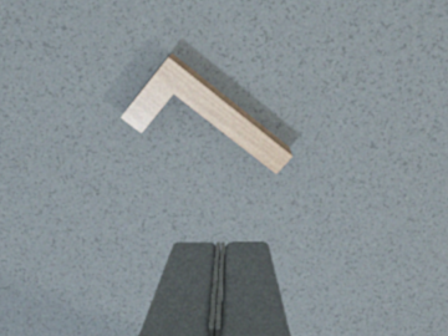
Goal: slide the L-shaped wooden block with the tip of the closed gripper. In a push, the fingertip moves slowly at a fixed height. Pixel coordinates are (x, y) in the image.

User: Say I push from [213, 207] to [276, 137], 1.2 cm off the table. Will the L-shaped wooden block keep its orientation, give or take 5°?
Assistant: No
